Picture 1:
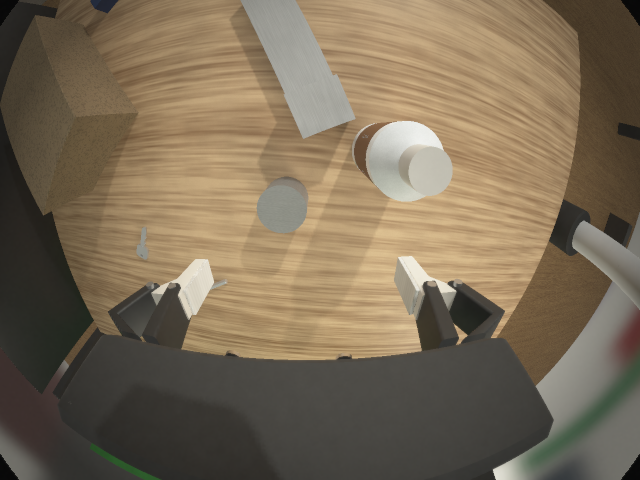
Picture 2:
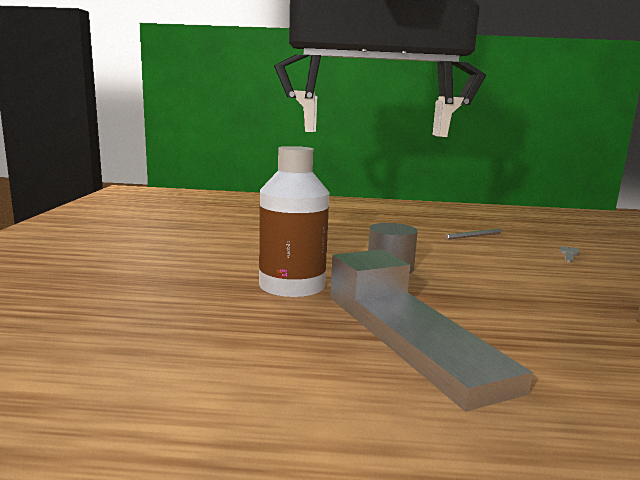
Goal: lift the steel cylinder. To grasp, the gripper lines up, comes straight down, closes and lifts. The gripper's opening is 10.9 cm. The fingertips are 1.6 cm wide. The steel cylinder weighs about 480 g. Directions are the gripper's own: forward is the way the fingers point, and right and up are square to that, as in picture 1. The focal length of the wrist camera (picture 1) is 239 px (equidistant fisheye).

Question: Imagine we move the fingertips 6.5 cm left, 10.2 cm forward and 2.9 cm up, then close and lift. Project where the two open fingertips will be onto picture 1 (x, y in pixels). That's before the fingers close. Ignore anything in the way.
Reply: (188, 188) and (295, 181)

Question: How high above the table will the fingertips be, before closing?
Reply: 2.4 cm

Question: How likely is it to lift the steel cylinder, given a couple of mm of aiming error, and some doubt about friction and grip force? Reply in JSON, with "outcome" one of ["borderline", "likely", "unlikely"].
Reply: {"outcome": "unlikely"}
